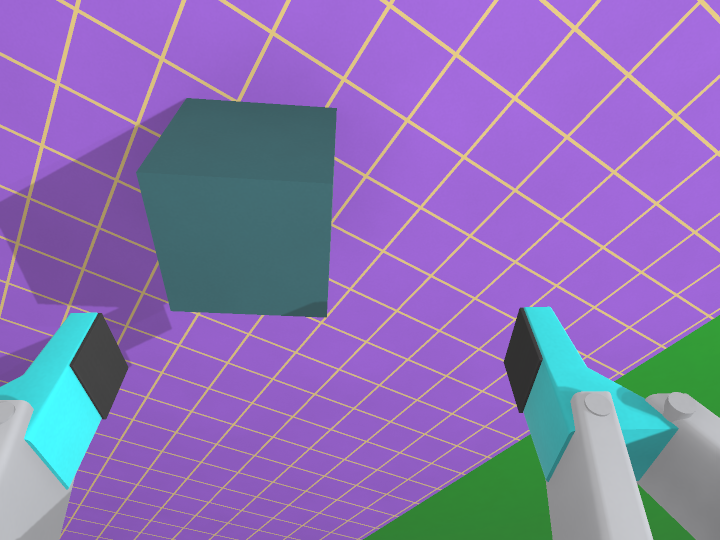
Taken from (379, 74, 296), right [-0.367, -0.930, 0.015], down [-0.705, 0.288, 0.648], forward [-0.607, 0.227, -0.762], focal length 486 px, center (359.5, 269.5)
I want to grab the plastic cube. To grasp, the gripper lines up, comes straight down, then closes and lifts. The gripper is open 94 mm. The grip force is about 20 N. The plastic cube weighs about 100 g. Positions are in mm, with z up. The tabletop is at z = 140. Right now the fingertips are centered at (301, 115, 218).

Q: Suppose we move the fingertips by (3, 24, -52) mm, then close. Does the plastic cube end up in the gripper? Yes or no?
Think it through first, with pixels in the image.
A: Open fingertips: (107, 234) and (395, 231)
Their height above the table: 26 mm
Way in: clear.
The fingers overlap it by 22 mm from their tips.
Width at the pads: 49 mm
Once gripped, the pads press on it about 5° from head-on.
Weight: about 100 g
Center of mass: (256, 206), 9 mm horizontally from the middle of where it's gripped
The pads can hold that.
Answer: Yes
